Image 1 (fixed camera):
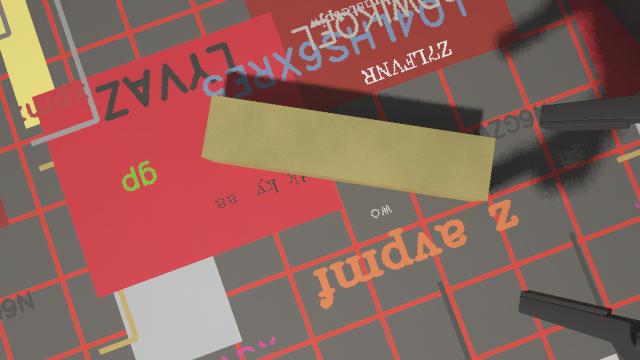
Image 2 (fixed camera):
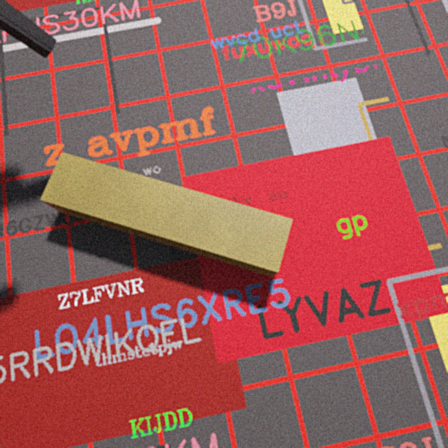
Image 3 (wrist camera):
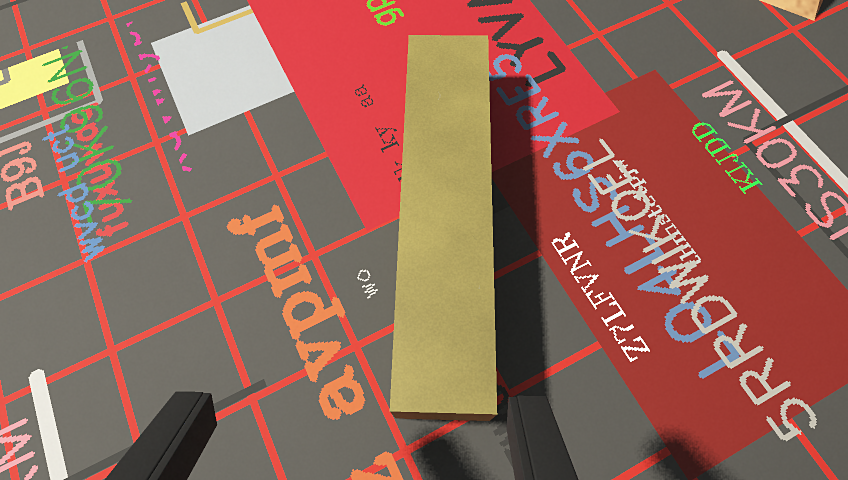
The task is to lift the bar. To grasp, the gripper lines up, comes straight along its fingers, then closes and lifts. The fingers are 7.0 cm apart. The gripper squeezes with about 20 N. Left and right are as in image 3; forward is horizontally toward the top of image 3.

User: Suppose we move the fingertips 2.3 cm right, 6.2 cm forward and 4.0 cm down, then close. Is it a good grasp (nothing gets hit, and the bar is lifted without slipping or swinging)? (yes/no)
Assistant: no

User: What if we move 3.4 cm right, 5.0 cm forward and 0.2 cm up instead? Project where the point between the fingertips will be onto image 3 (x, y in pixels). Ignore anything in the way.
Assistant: [493, 216]

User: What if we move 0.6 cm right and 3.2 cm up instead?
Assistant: [371, 393]

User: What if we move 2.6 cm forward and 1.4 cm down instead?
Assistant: [371, 319]

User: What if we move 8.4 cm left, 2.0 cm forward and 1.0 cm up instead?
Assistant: [8, 321]

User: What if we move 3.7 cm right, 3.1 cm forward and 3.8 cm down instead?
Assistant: [494, 321]

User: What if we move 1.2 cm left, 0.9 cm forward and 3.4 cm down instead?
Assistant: [337, 389]
